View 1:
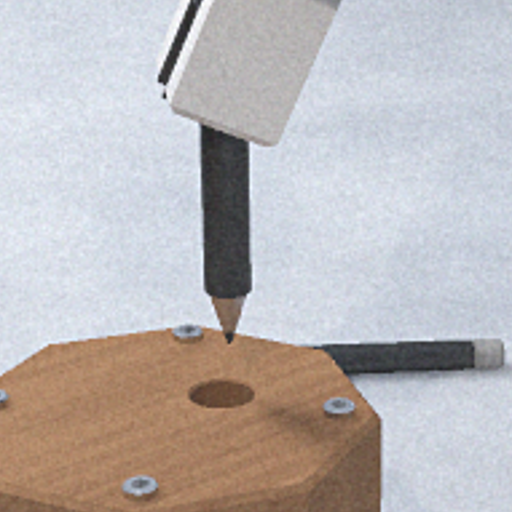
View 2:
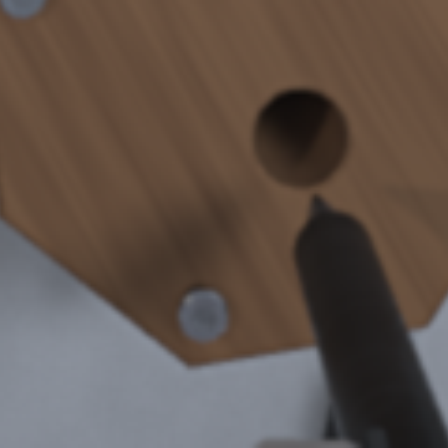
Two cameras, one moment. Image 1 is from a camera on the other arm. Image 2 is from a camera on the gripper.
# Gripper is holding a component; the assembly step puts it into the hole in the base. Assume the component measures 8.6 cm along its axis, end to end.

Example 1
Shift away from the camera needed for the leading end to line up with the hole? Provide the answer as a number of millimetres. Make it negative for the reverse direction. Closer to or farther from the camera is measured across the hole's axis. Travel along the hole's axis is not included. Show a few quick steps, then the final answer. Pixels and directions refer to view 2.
View 2: leading end at (315, 198), hole at (300, 140)
View 1: leading end at (229, 342), hole at (222, 392)
Let g be the gap along the axis, d the offset away from view 2's camera, and s the offset to the right in view 2
s ≈ -0.5 mm
In view 2 it looks 5.7 mm out along the axis: 0.44 g + 0.9 d = 5.7
In view 1 it looks 9.2 mm out along the axis: 0.9 g + 0.19 d + 0.4 s = 9.2
Solving: g = 10.2 mm, d = 1.4 mm
Answer: -1.4
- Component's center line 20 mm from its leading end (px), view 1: (226, 240)
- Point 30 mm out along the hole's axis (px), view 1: (218, 241)
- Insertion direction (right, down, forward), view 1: [-0.04, 0.92, 0.40]
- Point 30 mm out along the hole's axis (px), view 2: (353, 297)
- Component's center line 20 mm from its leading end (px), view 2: (354, 315)
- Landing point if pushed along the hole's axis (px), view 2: (300, 153)
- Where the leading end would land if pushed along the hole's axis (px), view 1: (230, 392)
